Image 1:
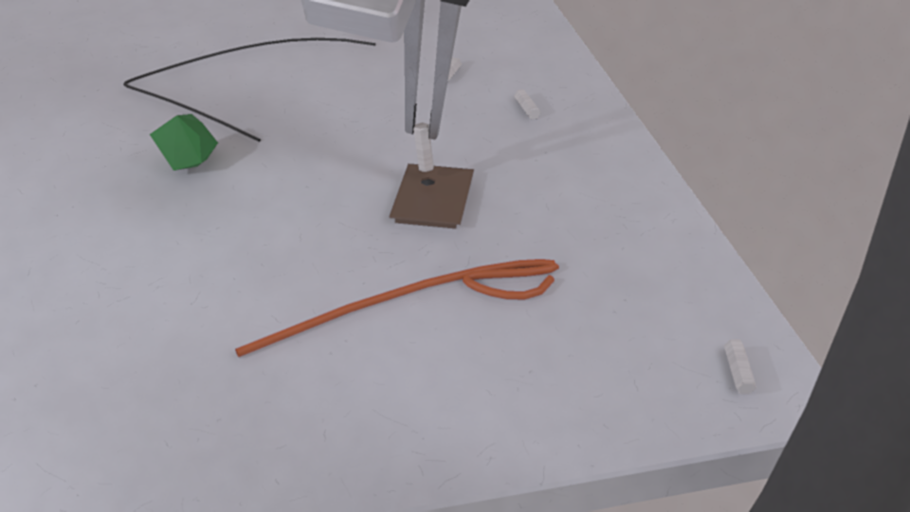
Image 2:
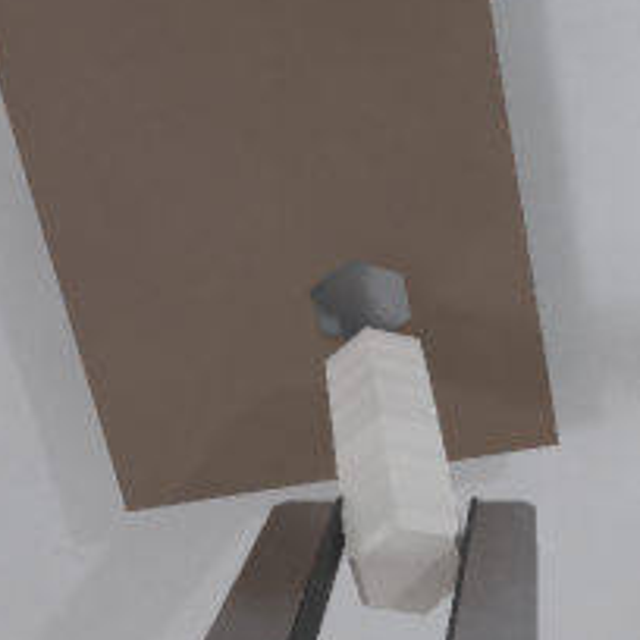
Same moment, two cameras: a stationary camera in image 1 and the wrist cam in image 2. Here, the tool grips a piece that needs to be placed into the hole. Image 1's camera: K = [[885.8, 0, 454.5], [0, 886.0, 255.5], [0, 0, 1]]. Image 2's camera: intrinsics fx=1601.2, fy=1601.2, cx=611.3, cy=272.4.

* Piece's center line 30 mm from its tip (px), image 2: [406, 540]
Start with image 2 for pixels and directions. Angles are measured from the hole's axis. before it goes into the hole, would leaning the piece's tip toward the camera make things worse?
yes
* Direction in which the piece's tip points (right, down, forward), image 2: [-0.21, -0.46, 0.86]
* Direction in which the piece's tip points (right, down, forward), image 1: [0.09, 0.82, 0.57]
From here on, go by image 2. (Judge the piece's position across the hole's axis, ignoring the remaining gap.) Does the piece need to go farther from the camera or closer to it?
Closer to the camera, by 3 mm.
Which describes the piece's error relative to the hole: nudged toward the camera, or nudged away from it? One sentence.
It's nudged away from the camera.
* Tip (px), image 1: [426, 168]
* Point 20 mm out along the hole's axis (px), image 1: [427, 158]
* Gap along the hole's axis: 0.009 m
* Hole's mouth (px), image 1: [428, 181]
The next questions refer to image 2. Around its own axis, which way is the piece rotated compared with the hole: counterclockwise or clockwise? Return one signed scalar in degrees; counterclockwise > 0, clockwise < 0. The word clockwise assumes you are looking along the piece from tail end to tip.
2
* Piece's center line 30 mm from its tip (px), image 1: [421, 131]
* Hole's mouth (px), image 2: [361, 306]
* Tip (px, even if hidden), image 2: [378, 369]
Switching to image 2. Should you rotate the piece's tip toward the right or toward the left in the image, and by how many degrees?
Toward the right, 7°
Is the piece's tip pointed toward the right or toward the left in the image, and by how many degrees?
Toward the left, 7°
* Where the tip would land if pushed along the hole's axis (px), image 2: [380, 332]
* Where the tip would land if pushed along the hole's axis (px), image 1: [426, 178]
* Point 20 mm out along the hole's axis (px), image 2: [352, 395]
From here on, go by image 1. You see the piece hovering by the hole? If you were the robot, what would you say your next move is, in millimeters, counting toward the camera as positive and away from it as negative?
+4 mm
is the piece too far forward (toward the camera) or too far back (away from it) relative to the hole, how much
too far back, 4 mm
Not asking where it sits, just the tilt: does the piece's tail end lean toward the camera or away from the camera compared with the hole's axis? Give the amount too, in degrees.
Away, 5 degrees
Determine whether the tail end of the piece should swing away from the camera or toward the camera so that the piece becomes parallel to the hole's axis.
Toward
